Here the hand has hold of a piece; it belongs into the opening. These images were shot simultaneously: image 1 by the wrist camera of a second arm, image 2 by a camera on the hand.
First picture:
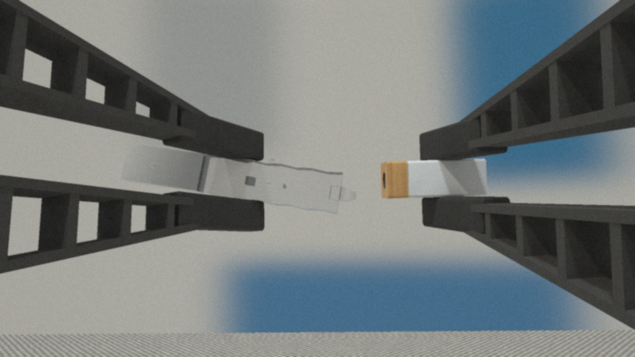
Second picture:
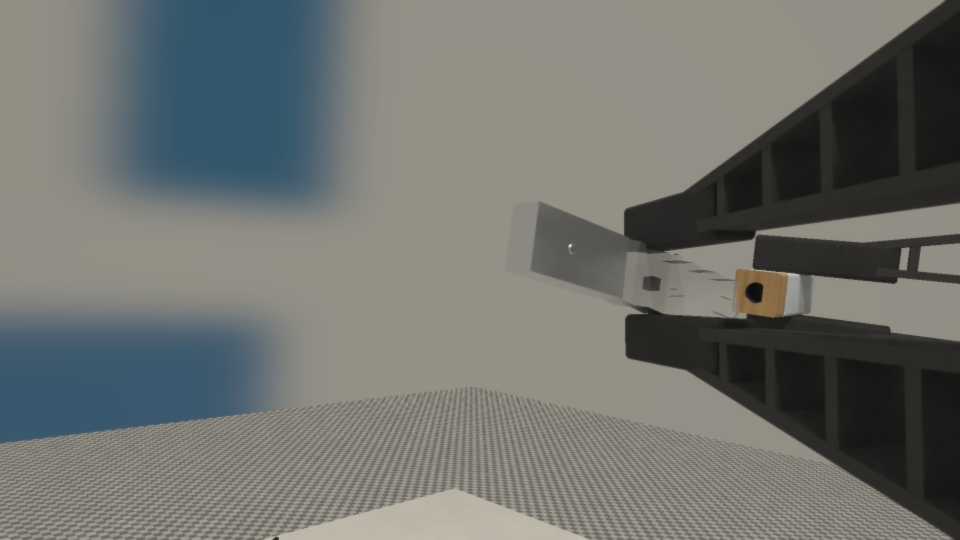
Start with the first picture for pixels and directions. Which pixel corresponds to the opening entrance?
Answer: (384, 180)
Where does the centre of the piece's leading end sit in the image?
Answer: (356, 196)
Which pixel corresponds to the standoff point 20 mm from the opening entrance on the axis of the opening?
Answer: (316, 182)
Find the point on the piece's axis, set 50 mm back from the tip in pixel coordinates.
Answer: (195, 172)
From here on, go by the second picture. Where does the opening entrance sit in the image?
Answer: (755, 292)
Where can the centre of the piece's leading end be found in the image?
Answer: (736, 311)
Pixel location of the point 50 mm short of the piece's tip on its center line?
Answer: (603, 265)
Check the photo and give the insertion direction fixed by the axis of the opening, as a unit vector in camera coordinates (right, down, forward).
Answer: [0.66, 0.02, 0.75]
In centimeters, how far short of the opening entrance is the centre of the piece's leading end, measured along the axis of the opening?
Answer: 0.83 cm
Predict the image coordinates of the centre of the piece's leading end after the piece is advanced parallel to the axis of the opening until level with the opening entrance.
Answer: (749, 310)
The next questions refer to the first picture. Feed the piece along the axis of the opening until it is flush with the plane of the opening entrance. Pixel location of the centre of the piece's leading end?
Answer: (384, 195)
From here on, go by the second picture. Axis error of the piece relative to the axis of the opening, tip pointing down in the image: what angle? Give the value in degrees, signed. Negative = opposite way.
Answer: 11
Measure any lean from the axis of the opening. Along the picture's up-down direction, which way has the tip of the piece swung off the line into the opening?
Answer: Downward
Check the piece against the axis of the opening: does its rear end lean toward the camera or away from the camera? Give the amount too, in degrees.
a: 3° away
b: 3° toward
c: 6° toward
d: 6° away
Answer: d
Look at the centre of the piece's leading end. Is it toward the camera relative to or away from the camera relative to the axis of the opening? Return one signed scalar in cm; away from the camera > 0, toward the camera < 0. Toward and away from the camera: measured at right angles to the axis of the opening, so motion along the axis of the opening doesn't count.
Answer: 0.18
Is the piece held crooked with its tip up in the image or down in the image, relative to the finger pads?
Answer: down
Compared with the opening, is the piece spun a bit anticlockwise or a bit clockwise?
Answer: anticlockwise
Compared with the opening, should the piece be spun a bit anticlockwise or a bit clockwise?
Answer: clockwise
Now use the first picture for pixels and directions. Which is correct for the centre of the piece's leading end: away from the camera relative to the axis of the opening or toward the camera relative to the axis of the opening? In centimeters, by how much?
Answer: away, 0.10 cm
